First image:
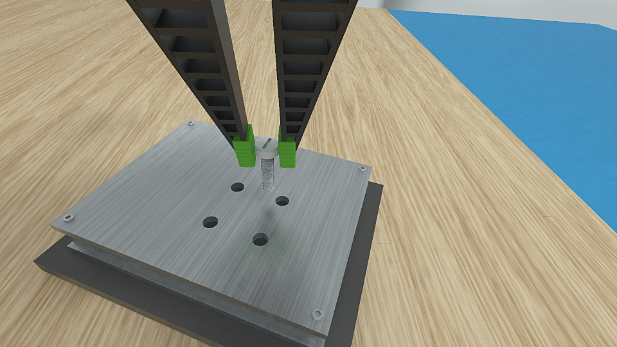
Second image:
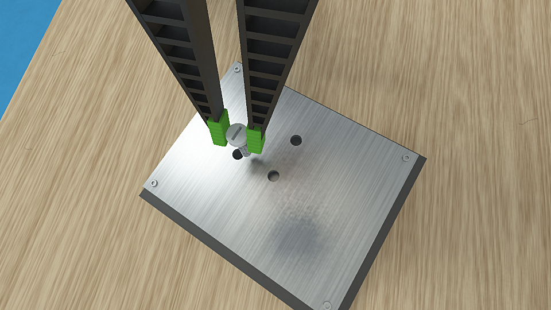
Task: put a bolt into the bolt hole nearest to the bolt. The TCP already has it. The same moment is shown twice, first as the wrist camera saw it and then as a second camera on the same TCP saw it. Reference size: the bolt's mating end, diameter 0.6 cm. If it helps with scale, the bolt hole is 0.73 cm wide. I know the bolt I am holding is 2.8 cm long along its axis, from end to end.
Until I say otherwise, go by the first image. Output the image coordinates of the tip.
(268, 188)
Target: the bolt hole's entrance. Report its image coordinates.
(282, 200)
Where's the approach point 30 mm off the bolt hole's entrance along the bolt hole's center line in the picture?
(283, 155)
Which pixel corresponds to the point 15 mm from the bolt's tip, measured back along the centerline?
(267, 166)
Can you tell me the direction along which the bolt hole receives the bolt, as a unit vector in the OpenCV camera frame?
[-0.06, 0.75, 0.66]
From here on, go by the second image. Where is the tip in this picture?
(246, 152)
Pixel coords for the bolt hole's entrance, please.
(237, 154)
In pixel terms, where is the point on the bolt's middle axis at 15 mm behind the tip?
(241, 143)
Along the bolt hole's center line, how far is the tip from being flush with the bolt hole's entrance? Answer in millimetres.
9 mm
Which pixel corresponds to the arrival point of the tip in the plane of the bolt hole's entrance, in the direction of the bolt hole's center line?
(249, 156)
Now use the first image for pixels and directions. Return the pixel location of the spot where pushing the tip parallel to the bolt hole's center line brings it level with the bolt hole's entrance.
(268, 200)
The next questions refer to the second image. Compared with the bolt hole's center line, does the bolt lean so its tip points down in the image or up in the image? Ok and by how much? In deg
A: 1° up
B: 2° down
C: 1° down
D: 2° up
B
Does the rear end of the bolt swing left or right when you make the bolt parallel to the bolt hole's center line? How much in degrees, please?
Left, 1°
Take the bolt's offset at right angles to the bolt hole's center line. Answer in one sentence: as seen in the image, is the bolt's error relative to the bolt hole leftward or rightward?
Its error is rightward.
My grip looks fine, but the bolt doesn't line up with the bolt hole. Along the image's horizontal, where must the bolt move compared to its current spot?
To the left of it.
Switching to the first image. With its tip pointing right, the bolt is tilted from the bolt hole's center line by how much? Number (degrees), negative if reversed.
0
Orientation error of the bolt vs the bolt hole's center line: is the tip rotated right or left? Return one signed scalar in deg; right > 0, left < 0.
0
